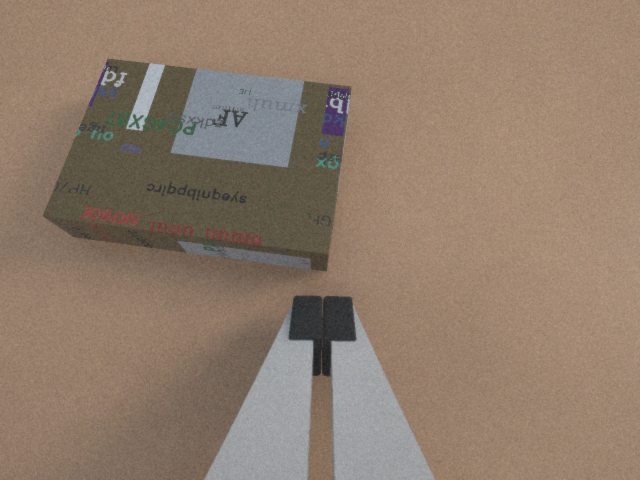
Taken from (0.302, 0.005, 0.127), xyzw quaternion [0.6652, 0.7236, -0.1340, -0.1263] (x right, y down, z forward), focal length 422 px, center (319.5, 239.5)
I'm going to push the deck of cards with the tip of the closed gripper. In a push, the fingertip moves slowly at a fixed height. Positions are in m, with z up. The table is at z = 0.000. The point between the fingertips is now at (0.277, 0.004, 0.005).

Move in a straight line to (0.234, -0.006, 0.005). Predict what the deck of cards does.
It slides, and turns counterclockwise by about 30° (seen from above).

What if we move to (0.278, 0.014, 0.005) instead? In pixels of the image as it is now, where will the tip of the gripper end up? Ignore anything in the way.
(355, 318)

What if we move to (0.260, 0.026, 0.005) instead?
(397, 262)

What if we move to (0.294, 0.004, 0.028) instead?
(317, 365)

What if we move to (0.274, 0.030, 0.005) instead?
(411, 308)

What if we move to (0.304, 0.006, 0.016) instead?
(322, 415)
